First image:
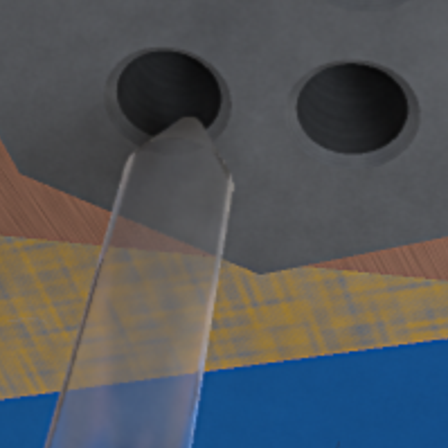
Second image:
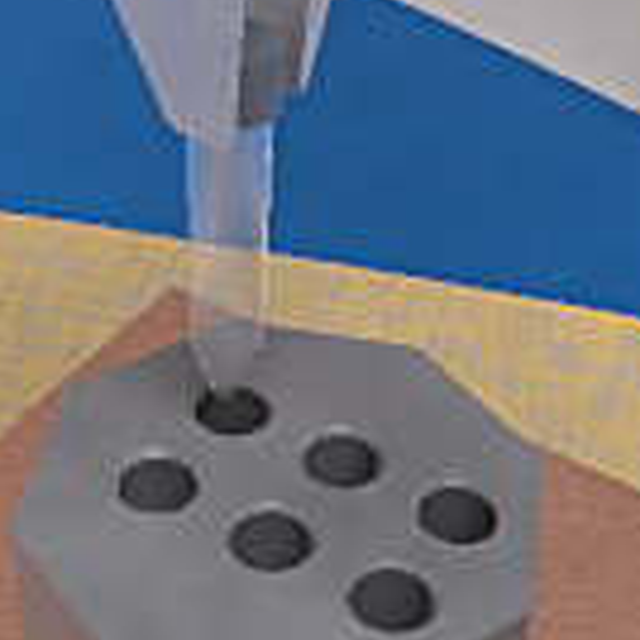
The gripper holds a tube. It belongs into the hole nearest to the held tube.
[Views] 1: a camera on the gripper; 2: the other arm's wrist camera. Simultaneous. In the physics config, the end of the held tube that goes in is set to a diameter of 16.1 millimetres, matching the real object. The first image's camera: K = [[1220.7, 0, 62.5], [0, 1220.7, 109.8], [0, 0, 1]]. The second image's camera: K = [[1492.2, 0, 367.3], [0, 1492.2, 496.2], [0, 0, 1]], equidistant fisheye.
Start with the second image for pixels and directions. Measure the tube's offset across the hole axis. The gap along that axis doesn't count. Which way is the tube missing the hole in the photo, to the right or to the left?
It's missing it to the left.

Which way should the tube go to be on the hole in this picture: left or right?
right

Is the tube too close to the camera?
Yes.

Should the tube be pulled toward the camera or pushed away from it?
pushed

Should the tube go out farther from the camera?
Yes
